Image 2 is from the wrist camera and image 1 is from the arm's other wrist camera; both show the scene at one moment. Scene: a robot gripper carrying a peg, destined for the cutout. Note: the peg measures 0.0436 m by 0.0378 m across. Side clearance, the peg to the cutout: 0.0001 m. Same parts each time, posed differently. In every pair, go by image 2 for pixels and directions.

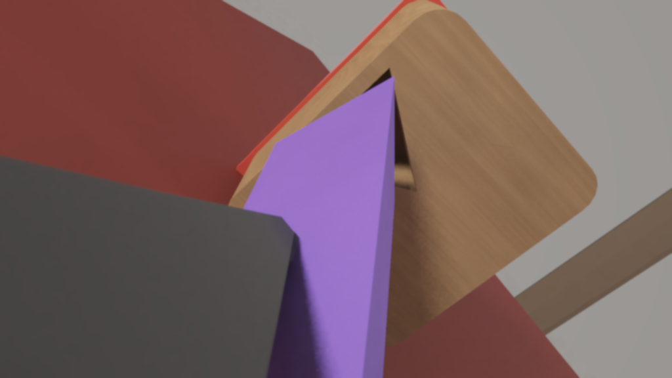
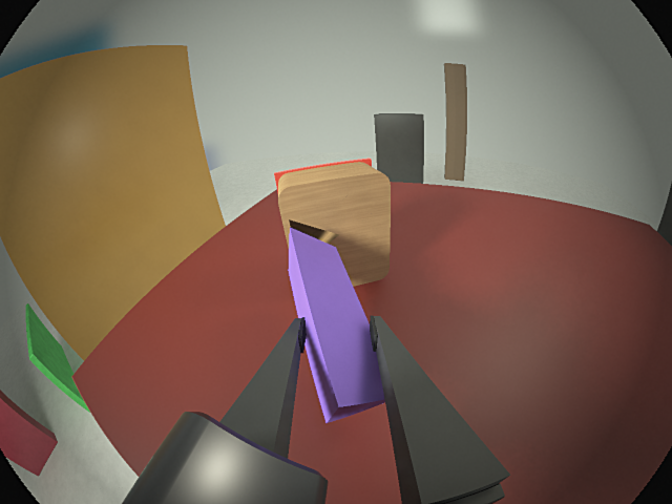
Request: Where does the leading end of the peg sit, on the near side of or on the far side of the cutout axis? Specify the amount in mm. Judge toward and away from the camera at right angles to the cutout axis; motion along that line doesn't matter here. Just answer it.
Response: 0.9 mm to the far side

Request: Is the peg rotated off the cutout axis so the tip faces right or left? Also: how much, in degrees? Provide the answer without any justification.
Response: 2° left

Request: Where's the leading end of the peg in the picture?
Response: [304, 249]

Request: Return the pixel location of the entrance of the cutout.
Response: [309, 240]

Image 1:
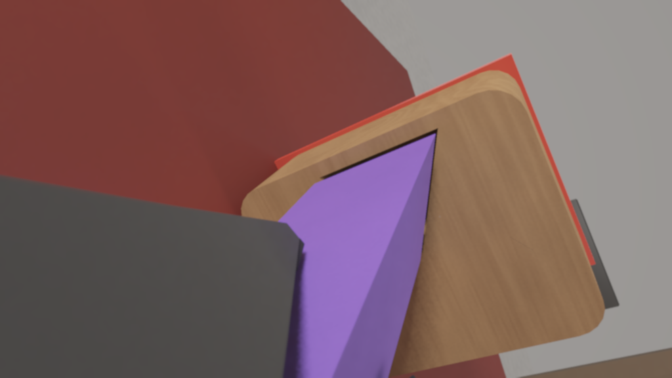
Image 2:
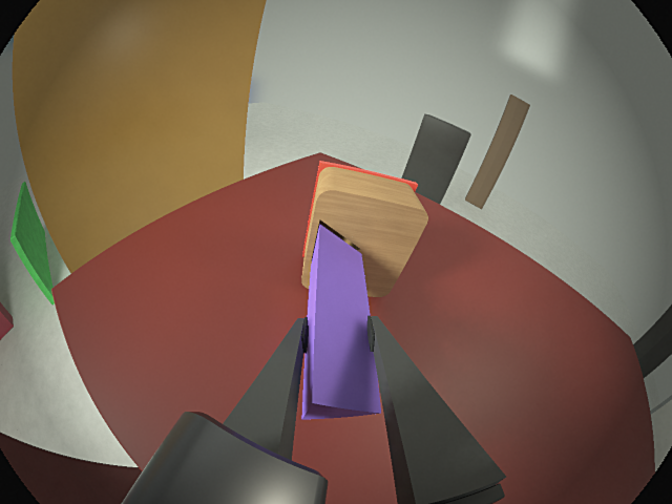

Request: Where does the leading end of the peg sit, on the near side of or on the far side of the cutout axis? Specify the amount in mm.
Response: 0.1 mm to the far side

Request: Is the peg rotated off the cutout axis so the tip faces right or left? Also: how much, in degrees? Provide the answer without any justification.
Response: 0°

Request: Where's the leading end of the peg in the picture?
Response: [330, 249]

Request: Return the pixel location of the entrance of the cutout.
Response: [330, 244]

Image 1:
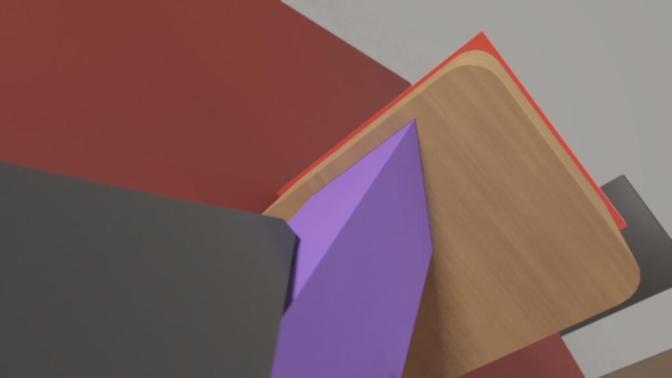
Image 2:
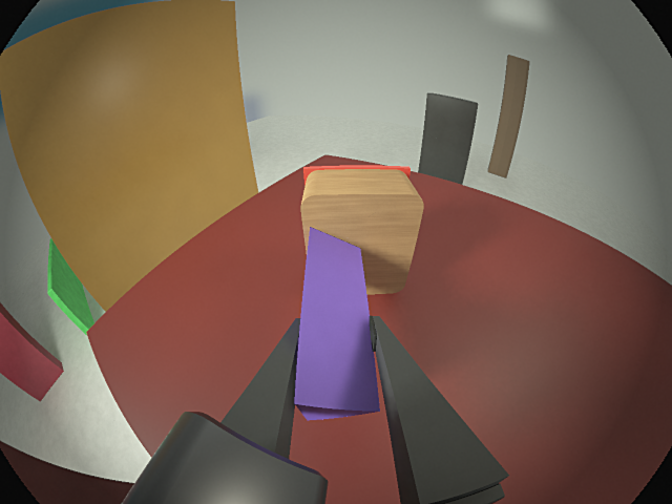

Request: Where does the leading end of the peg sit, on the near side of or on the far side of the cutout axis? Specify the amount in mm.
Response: 0.0 mm

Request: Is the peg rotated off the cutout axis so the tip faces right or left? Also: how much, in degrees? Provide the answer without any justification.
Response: 0°

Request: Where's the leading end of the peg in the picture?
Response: [328, 249]

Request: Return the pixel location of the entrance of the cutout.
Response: [328, 248]

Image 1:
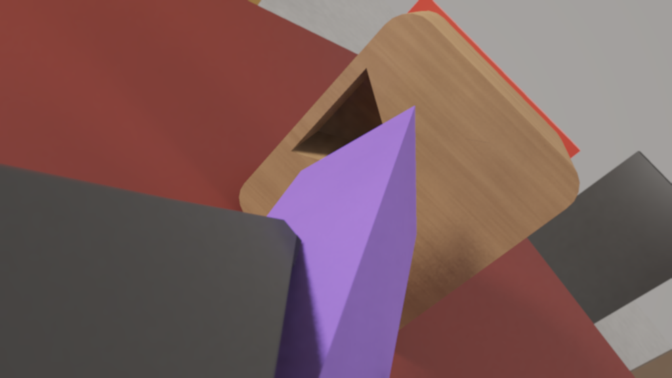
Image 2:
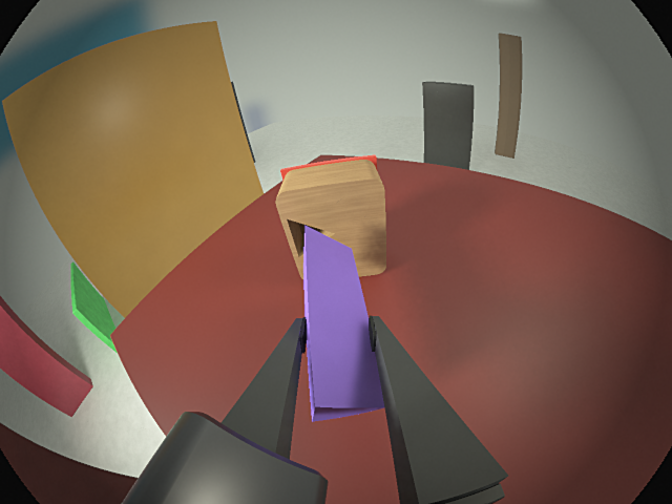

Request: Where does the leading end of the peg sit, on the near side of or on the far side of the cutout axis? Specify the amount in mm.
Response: 10.2 mm to the near side

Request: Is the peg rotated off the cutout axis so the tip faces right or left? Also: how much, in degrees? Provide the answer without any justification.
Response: 6° left

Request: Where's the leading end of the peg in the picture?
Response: [320, 248]

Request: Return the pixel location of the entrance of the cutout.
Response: [306, 237]

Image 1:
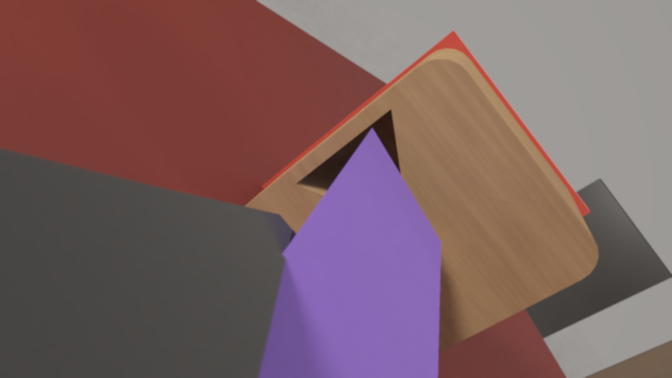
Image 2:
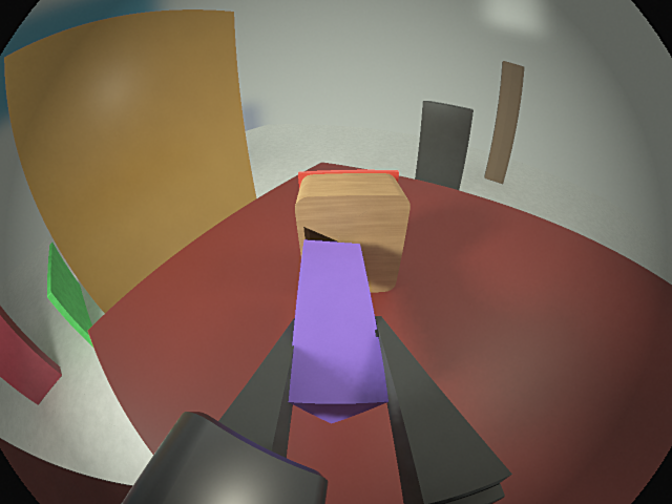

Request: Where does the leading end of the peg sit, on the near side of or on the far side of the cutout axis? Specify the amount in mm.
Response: 0.9 mm to the near side

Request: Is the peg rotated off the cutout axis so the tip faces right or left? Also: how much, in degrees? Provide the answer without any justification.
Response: 1° left

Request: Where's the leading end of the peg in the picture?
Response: [330, 254]

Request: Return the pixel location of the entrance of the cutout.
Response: [321, 248]

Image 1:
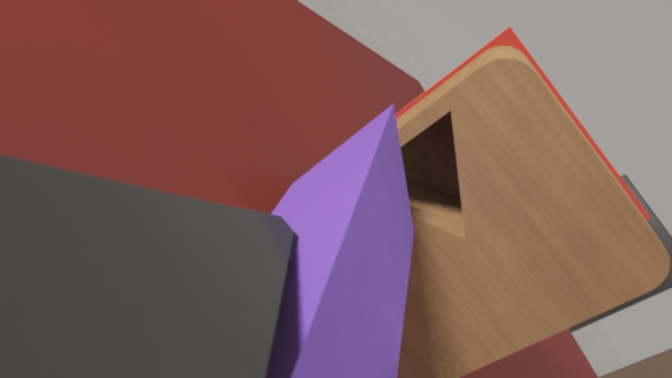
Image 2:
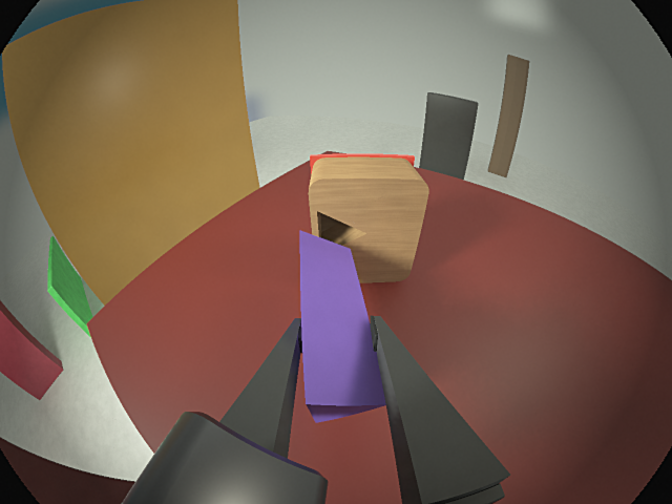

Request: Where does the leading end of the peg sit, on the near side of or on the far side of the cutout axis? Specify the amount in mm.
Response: 11.1 mm to the far side

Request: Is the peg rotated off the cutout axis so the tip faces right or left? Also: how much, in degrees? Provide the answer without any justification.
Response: 6° left

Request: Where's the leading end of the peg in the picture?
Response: [318, 251]

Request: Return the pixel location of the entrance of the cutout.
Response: [334, 234]
